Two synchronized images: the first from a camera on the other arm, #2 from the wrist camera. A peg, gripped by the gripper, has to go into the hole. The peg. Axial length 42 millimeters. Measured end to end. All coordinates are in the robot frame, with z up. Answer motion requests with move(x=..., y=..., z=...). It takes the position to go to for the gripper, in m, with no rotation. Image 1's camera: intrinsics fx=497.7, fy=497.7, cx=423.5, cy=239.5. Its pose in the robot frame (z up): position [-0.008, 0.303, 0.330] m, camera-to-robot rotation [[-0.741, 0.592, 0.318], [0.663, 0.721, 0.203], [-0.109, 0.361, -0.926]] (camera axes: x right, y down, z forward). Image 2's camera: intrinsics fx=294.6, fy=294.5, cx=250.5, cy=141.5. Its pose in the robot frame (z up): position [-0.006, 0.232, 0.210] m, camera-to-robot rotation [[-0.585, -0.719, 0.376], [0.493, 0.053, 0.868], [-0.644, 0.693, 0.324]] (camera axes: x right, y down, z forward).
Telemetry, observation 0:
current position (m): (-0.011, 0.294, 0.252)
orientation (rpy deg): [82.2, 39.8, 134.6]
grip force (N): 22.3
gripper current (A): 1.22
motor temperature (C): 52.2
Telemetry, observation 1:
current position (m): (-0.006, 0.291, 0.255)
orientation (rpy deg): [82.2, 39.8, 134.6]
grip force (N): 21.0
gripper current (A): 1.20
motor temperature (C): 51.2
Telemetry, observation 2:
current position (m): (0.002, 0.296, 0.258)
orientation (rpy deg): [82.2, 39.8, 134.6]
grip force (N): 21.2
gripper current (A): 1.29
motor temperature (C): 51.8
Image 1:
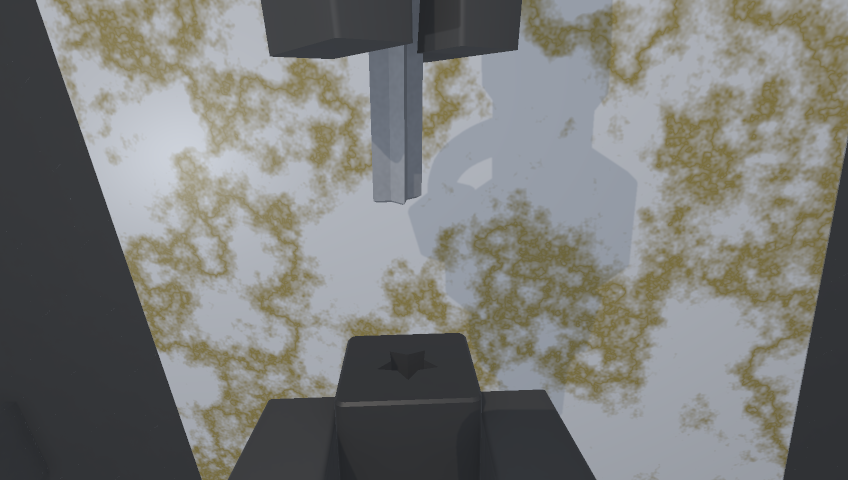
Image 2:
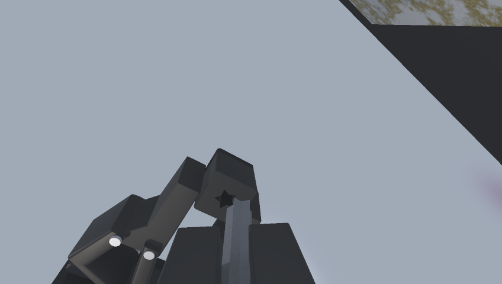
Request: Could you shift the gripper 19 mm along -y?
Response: move(x=0.002, y=0.277, z=0.258)
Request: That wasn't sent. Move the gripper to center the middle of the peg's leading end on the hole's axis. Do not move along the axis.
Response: move(x=-0.001, y=0.297, z=0.270)
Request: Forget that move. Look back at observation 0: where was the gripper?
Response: (-0.011, 0.294, 0.252)
